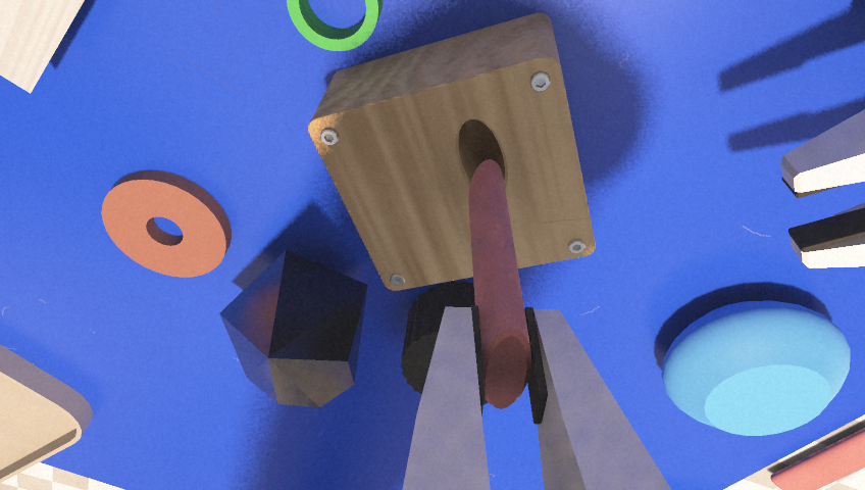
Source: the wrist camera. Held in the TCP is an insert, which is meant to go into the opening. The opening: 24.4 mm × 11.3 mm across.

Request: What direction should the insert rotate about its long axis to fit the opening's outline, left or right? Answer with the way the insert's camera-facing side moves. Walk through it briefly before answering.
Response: Across its tip, its midline runs from [472, 194] to [499, 194]
Matched to the opening, that would run from [472, 197] to [499, 190]
So it's rolled about 19° right
Answer: Left

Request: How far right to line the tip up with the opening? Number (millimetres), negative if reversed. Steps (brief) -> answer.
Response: Tip at [486, 194], opening at [481, 160]
Gap along the axis ≈ 6.9 mm
Pushed straight in, it lands at [486, 180]
Its miss has a component of 4.8 px right
Scale that way ≈ 3.65 px/mm
Offset = 4.8 / 3.65 = 1.3 mm
Answer: -1.3

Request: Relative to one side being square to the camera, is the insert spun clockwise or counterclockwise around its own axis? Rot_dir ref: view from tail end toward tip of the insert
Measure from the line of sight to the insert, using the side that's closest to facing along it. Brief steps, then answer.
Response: Across its tip, its midline runs from [472, 194] to [499, 194]
Square to the camera, that would run from [472, 196] to [499, 192]
So it's rolled about 10° clockwise
Answer: Clockwise

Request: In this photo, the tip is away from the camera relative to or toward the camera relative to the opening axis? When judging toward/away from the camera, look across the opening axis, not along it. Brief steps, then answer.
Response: Tip at [486, 194], opening at [481, 160]
Gap along the axis ≈ 6.9 mm
Pushed straight in, it lands at [486, 180]
Its miss has a component of 20.0 px away from the camera
Scale that way ≈ 3.11 px/mm
Offset = 20.0 / 3.11 = 6.4 mm
Answer: Away

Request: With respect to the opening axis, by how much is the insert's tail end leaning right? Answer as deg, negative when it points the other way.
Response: +4

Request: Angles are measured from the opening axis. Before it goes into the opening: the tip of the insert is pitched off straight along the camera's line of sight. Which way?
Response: Away from the lens

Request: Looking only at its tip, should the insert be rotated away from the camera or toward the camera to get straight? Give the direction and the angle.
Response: Toward the camera, 2°
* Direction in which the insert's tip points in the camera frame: [0.01, -0.61, 0.79]
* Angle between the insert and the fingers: 0°
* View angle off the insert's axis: 33°
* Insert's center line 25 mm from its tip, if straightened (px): [484, 254]
